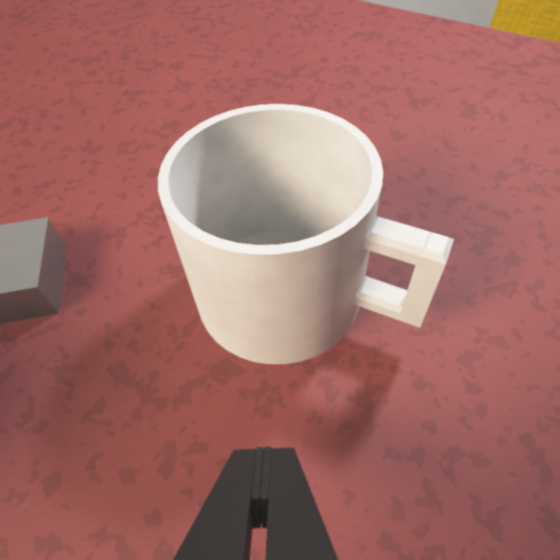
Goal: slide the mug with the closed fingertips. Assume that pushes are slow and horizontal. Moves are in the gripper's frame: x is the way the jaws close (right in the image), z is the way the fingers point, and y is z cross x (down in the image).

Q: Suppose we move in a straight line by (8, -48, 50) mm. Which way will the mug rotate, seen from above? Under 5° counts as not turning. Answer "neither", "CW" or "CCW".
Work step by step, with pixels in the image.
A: The push goes from (264, 459) to (283, 281).
In the image, it goes mostly up.
The center of mass is at (287, 252).
The push's line passes through the center of mass.
Pushing up, through the center of mass, slides it with almost no turn.
Answer: neither

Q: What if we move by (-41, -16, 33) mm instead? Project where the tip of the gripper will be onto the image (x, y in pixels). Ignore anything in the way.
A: (160, 377)
